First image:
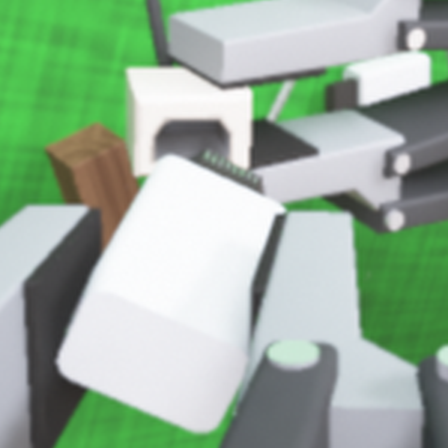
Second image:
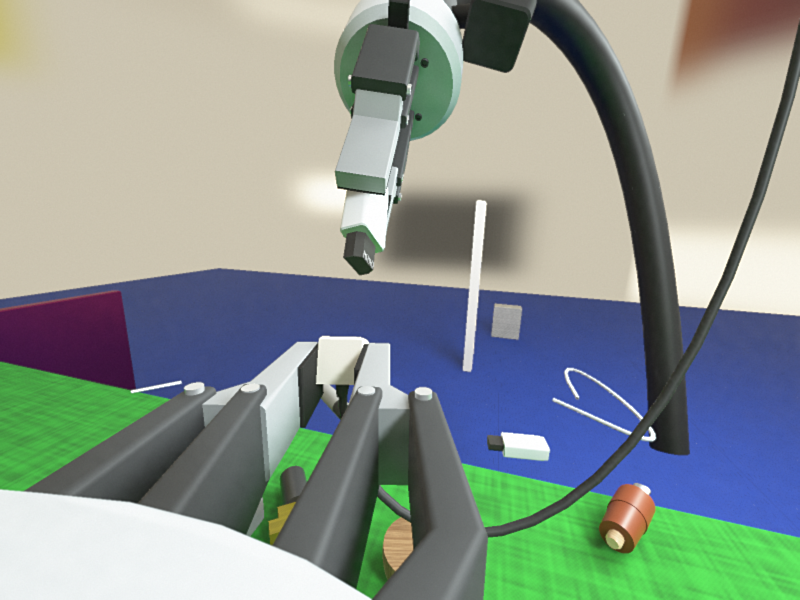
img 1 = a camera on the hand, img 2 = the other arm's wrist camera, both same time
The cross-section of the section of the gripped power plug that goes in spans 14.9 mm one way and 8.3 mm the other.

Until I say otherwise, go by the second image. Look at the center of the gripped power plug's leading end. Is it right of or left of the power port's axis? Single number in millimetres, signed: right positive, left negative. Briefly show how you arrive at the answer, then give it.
Tip at x=359, y=265, power port at x=344, y=338
Gap along the axis ≈ 32.2 mm
Pushed straight in, it lands at x=356, y=338
Its miss has a component of 12.1 px right
Scale that way ≈ 2.36 px/mm
Offset = 12.1 / 2.36 = 5.1 mm
Answer: 5.1
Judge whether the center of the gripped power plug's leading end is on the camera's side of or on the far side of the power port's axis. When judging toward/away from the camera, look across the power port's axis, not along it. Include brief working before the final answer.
The second image: tip at x=359, y=265, power port at x=344, y=338
The first image: tip at x=223, y=182, power port at x=192, y=139
Let g be the gap along the axis, d the offset away from the second image's camera, and s the offset to the right in the second image
s ≈ 5.1 mm
In the second image it looks 32.2 mm out along the axis: 1.0 g - 0.05 d = 32.2
In the first image it looks 2.1 mm across the axis (right is positive): -0.97 d + 0.23 s = 2.1
Solving: g = 32.2 mm, d = -1.0 mm
Answer: camera's side
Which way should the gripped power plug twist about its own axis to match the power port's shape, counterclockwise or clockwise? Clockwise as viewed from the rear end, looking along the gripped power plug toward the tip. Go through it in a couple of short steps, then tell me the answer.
Across its tip, its midline runs from x=351, y=267 to x=368, y=263
Matched to the power port, that would run from x=350, y=265 to x=369, y=266
So it's rolled about 22° clockwise
Answer: counterclockwise
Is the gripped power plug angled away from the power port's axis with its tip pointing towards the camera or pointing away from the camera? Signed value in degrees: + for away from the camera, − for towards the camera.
-19
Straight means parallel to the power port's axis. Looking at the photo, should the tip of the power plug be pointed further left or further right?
It should be pointed further right.
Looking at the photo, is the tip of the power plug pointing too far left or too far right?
It's pointing too far left.
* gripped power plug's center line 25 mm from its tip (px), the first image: x=197, y=249
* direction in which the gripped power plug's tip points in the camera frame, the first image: [0.02, -0.30, 0.95]
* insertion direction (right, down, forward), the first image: [-0.31, -0.33, 0.89]
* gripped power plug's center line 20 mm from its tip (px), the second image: x=363, y=230
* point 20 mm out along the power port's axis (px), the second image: x=346, y=292
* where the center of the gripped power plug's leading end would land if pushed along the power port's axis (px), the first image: x=193, y=115
